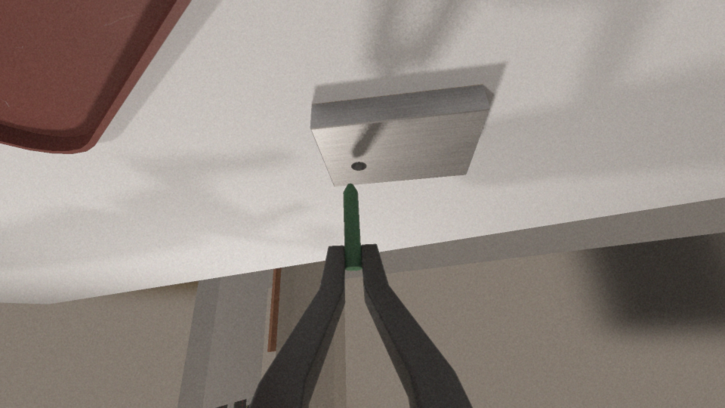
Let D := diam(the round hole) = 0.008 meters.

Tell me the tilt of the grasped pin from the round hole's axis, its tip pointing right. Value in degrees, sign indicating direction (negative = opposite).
-1.2
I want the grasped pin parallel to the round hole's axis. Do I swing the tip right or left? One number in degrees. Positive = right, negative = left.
1.2
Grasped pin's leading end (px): (350, 184)
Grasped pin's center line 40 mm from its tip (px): (353, 264)
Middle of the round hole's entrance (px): (358, 166)
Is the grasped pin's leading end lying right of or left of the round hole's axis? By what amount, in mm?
Left, 4.6 mm
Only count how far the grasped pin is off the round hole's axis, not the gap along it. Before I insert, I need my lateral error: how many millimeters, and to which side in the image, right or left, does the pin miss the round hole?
4.6 mm, left
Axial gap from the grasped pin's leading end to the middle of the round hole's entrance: 10.8 mm
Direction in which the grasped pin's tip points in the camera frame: [-0.05, -0.89, 0.45]
